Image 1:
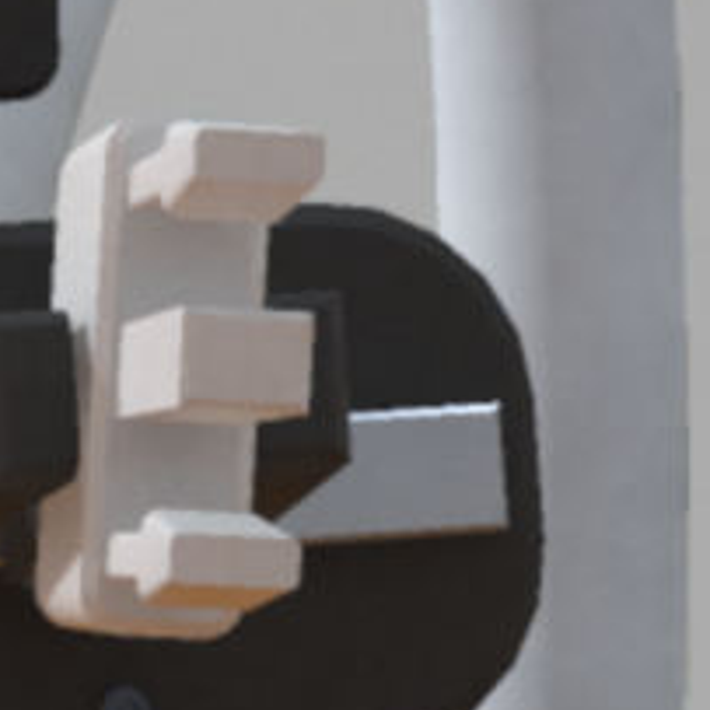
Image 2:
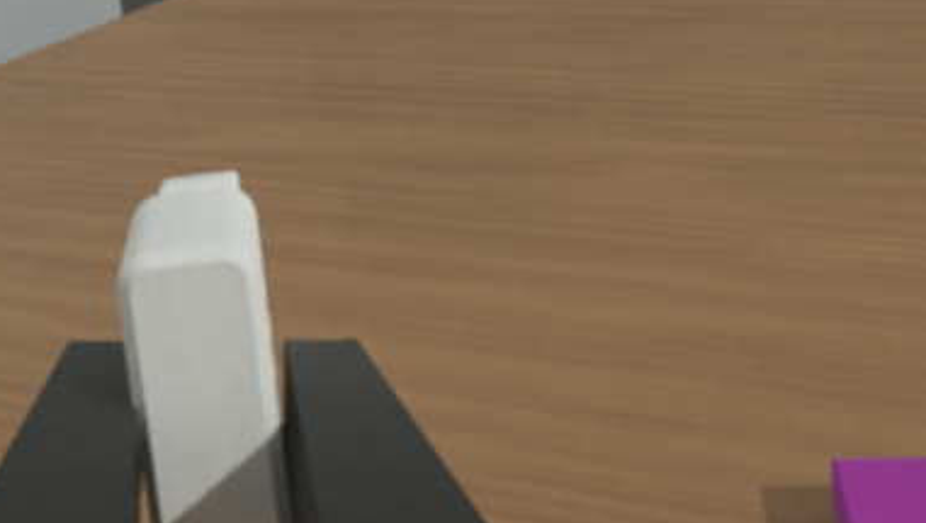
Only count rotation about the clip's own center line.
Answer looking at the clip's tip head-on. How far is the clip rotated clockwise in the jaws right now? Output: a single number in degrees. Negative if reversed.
7
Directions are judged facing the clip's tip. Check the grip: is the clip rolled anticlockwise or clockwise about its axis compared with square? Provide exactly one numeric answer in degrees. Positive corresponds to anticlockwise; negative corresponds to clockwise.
-7
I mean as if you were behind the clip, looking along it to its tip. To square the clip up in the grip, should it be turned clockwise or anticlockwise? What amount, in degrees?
Clockwise, 7°
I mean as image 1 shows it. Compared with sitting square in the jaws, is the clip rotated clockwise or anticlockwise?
Clockwise
